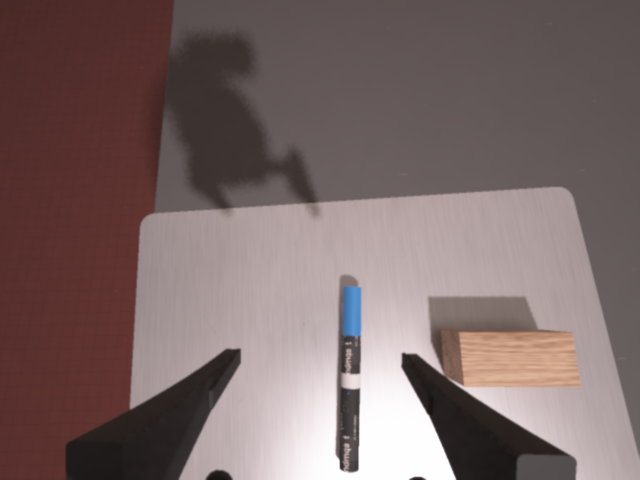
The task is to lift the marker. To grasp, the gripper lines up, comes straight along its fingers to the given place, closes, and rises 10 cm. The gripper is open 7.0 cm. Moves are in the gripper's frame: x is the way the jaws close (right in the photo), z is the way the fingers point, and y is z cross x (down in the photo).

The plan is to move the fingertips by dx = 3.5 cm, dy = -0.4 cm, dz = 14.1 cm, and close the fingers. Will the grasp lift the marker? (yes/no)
yes

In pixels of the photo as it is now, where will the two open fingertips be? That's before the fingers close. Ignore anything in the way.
[322, 286] and [401, 288]

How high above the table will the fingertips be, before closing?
0.6 cm

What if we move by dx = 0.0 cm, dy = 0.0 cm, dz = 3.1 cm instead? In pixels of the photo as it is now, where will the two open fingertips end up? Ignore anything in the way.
[256, 332] and [387, 335]

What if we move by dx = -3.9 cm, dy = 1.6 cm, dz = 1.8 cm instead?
[171, 369] and [311, 373]

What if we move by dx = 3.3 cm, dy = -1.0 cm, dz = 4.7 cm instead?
[318, 306] and [438, 309]

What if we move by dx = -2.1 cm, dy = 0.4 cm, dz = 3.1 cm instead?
[217, 338] and [347, 342]

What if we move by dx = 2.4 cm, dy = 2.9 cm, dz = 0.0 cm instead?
[293, 420] and [452, 425]

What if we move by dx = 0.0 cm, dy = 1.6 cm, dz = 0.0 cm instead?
[240, 390] and [399, 395]

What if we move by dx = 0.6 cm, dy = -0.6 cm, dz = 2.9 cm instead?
[267, 323] and [400, 326]

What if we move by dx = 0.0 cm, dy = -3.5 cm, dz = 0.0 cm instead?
[242, 275] and [403, 279]
